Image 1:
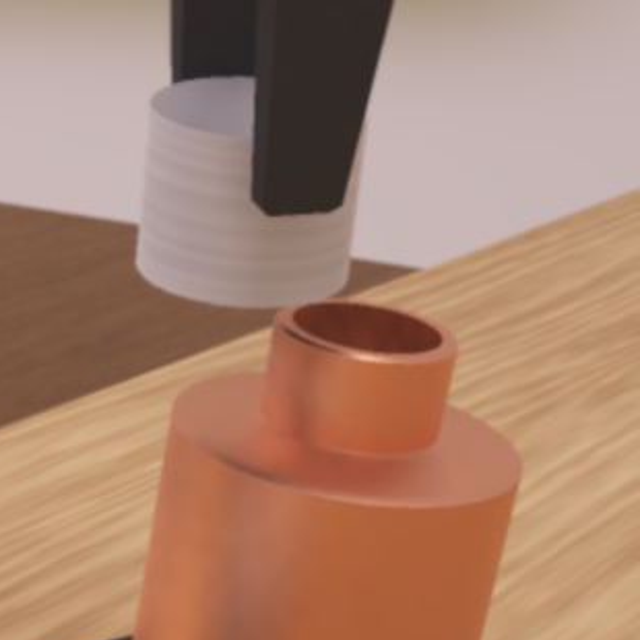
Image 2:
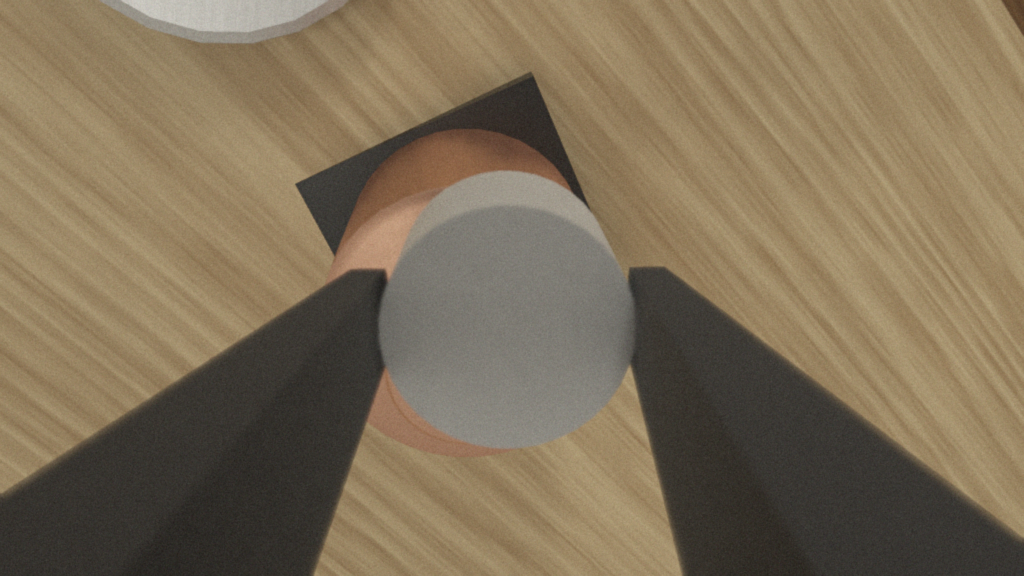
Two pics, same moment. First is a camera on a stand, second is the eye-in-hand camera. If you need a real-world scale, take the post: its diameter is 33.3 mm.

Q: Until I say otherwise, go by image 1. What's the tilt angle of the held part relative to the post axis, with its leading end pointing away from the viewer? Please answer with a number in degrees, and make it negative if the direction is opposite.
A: 4

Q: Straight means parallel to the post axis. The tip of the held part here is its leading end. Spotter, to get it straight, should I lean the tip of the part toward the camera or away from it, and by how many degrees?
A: Toward the camera, 4°

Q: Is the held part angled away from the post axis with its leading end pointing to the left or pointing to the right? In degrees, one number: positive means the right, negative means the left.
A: 4

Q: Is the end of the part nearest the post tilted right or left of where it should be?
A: right
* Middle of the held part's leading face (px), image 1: (240, 269)
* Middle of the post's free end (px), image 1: (366, 327)
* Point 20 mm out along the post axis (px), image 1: (388, 223)
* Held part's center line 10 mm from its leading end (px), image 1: (246, 218)
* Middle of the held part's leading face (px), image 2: (506, 275)
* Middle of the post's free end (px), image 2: (469, 372)
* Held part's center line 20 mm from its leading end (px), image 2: (507, 309)
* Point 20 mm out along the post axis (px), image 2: (469, 423)
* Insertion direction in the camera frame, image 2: [-0.05, -0.36, 0.93]
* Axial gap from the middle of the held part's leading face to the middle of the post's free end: 8.1 mm
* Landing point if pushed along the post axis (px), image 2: (504, 260)
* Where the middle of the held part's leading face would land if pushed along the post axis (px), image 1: (233, 311)

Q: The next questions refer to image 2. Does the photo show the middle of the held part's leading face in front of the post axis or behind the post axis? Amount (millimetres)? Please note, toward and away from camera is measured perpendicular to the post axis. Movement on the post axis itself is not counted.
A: 23.1 mm in front

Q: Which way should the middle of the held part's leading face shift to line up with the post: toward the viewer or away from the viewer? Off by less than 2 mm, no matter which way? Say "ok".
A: Away

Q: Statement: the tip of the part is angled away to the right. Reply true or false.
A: true
